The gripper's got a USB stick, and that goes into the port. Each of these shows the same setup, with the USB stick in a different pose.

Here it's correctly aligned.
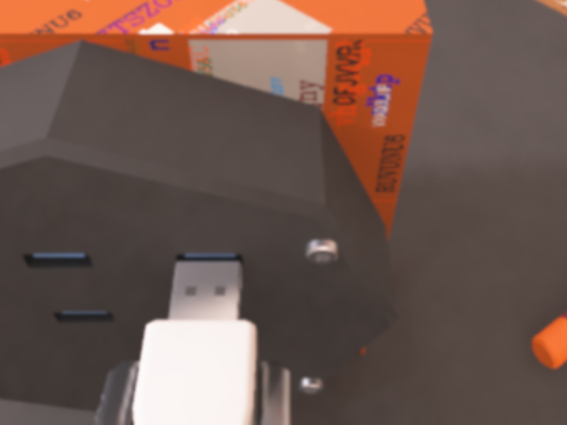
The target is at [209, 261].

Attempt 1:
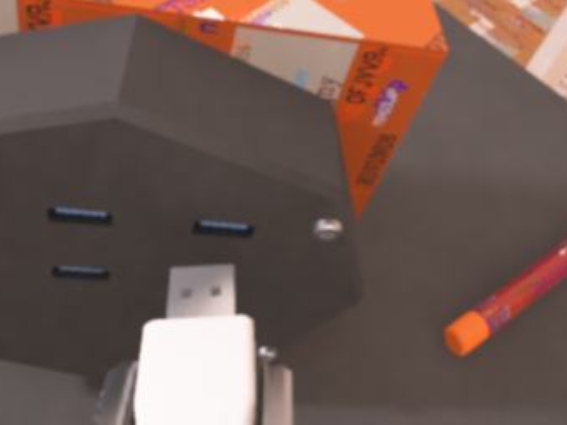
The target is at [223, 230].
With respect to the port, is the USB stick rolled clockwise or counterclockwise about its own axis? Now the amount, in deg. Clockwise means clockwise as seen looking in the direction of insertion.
counterclockwise, 12°

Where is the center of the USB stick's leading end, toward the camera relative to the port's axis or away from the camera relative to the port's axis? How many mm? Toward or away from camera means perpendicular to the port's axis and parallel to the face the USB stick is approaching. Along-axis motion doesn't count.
toward, 3.0 mm

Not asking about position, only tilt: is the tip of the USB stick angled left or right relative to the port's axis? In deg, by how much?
left, 1°

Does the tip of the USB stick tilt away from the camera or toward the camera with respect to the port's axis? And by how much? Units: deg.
away, 8°

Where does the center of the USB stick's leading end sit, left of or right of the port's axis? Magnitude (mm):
left, 3.4 mm
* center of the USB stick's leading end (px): [203, 272]

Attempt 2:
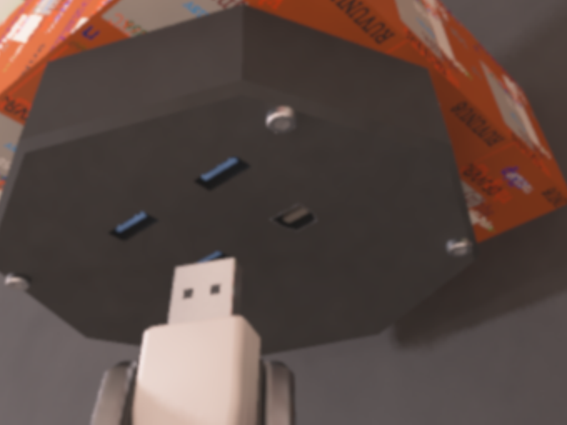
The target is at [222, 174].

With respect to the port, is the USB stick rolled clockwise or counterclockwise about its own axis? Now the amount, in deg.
clockwise, 24°

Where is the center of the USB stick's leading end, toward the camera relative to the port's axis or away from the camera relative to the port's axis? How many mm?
away, 2.0 mm

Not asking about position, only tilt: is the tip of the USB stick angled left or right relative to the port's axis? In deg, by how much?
right, 2°

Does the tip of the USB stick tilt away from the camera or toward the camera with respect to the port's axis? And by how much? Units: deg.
0°

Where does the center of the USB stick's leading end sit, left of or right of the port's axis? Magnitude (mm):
left, 1.7 mm
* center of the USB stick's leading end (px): [209, 267]

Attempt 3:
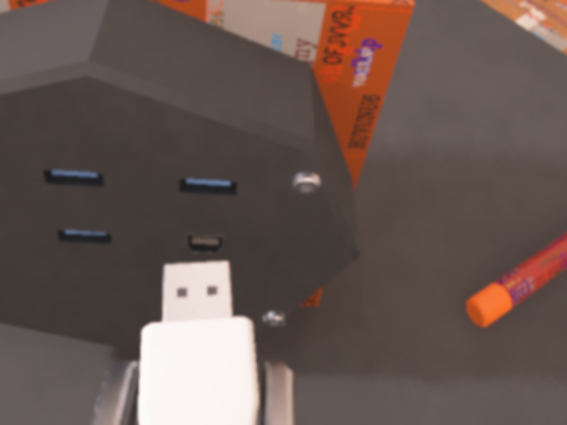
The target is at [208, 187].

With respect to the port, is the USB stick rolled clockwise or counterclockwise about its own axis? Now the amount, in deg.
0°

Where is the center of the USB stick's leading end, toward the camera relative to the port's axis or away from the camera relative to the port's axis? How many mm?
toward, 4.4 mm

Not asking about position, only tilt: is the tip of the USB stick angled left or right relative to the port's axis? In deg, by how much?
left, 7°

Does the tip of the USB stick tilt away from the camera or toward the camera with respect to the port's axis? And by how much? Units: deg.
away, 2°

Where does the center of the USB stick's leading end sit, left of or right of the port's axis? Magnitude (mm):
left, 0.6 mm
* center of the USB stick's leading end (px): [196, 268]

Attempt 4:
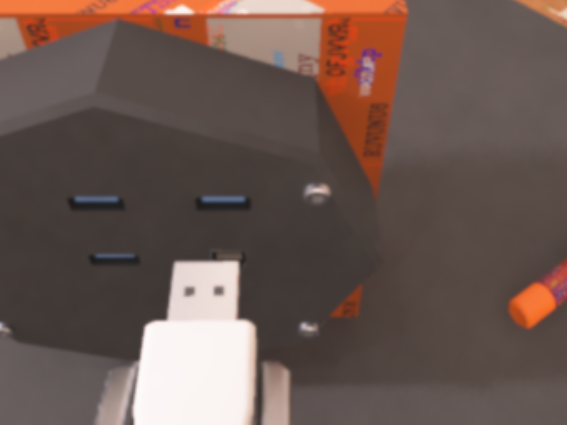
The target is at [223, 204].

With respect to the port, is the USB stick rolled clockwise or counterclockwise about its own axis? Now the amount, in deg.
0°

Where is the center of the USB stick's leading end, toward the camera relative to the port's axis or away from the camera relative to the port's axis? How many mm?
toward, 11.6 mm

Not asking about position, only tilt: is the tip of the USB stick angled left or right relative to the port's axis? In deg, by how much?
left, 1°

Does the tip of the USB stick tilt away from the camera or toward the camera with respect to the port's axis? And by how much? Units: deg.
toward, 2°

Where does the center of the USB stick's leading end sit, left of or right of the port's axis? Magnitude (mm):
left, 2.1 mm
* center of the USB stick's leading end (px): [207, 266]

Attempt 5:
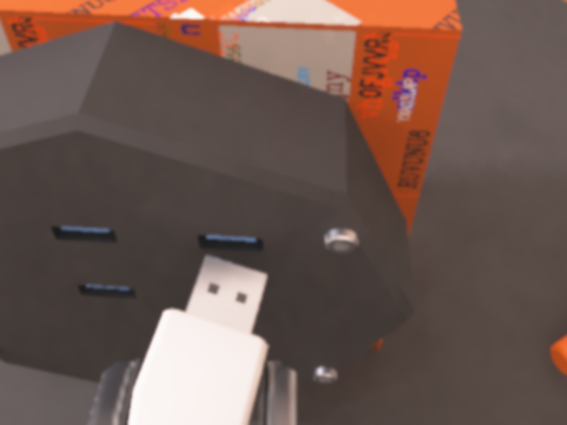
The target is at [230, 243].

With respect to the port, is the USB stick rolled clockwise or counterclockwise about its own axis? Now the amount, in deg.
clockwise, 9°

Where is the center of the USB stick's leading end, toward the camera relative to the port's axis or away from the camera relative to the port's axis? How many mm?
toward, 0.2 mm

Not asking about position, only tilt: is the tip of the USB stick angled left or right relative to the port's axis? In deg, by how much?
right, 10°

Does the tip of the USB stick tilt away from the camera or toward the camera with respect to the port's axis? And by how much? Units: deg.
toward, 2°

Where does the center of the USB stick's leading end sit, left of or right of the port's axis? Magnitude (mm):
right, 1.6 mm
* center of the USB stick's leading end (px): [235, 269]

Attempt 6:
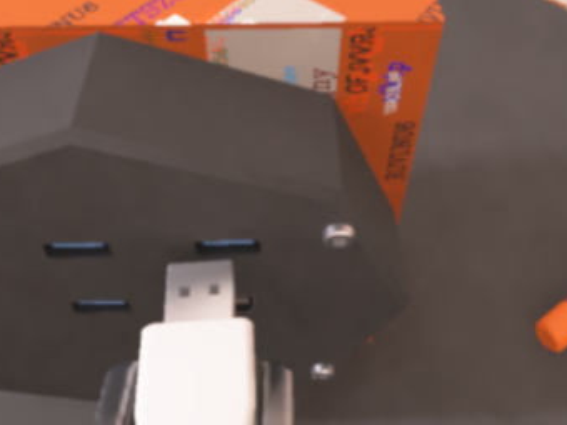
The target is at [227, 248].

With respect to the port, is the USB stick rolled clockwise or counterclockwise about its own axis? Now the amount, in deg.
0°

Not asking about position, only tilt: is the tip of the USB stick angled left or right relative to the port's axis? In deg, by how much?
left, 3°

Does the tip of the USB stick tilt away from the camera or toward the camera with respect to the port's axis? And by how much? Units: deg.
0°

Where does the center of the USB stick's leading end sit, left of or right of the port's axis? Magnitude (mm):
left, 4.8 mm
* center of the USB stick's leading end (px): [201, 267]

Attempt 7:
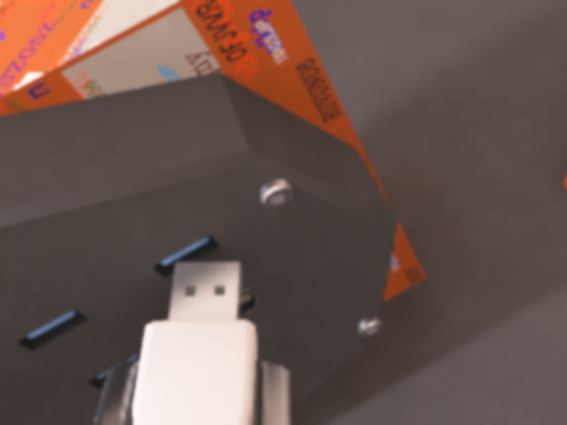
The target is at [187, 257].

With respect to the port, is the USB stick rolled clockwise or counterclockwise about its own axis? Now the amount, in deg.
clockwise, 19°

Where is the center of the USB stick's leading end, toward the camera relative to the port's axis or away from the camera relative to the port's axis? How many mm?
away, 0.3 mm

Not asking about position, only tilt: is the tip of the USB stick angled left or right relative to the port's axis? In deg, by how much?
right, 19°

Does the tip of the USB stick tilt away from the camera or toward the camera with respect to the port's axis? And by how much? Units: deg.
toward, 4°

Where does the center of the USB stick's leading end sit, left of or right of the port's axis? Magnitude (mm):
right, 3.5 mm
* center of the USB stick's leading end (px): [209, 267]
